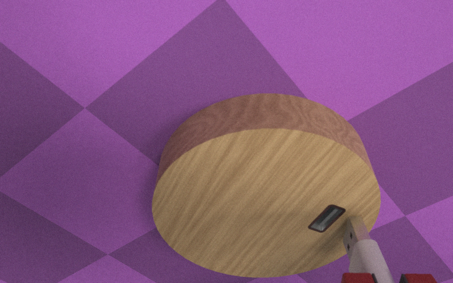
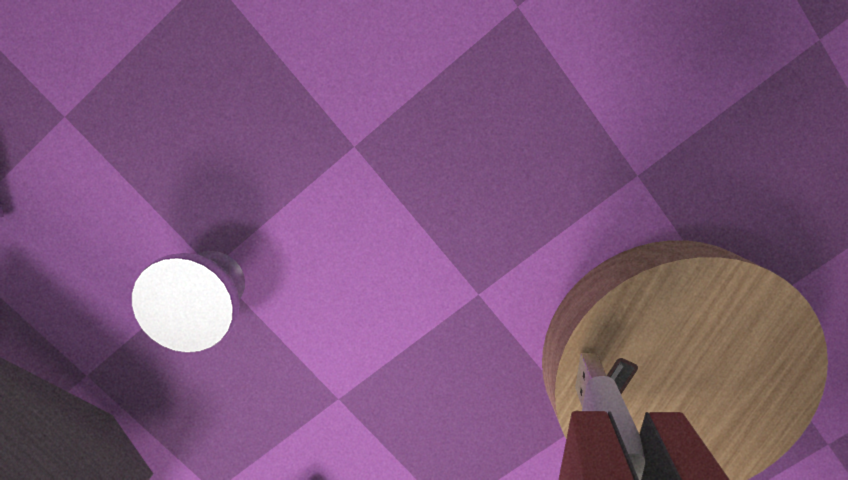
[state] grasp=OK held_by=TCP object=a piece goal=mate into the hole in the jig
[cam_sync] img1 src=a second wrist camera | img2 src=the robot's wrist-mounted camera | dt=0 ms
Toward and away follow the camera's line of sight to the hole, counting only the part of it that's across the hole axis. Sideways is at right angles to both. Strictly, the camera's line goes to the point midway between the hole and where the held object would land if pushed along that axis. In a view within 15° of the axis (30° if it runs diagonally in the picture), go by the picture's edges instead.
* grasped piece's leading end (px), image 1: (351, 229)
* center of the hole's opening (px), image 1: (326, 218)
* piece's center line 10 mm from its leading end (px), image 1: (360, 251)
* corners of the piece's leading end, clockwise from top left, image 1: (348, 215), (361, 215), (355, 241), (342, 241)
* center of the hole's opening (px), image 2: (616, 381)
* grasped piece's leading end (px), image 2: (585, 370)
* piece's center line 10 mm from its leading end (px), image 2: (595, 394)
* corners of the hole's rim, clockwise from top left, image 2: (620, 360), (634, 367), (611, 402), (597, 395)
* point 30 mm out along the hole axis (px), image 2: (663, 451)
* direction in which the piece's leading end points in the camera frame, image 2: [0.04, -0.40, 0.92]
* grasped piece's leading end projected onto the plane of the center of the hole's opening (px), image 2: (584, 368)
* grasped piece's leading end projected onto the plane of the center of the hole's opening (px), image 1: (351, 226)
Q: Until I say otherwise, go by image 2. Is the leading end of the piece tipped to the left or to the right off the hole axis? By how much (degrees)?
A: 6° right
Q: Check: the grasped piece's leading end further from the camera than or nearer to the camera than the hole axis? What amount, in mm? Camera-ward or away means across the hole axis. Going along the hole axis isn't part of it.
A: 8.4 mm nearer
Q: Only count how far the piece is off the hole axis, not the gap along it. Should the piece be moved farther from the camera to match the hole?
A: Yes
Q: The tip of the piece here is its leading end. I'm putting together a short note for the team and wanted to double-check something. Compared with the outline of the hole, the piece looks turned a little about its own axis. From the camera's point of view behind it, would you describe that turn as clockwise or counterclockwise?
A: Counterclockwise
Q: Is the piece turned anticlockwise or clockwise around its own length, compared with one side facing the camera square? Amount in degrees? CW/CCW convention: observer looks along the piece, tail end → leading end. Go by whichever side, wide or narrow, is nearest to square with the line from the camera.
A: 25° clockwise
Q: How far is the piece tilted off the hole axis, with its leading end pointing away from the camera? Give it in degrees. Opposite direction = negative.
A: -6
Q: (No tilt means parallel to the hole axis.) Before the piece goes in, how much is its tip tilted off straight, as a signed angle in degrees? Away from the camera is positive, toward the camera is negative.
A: -6°
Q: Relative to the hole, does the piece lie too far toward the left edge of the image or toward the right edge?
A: It lies too far toward the left edge.
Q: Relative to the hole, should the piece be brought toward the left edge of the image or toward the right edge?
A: It should be brought toward the right edge.
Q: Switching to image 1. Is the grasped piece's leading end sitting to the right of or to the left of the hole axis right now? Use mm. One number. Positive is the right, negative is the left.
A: 7.4
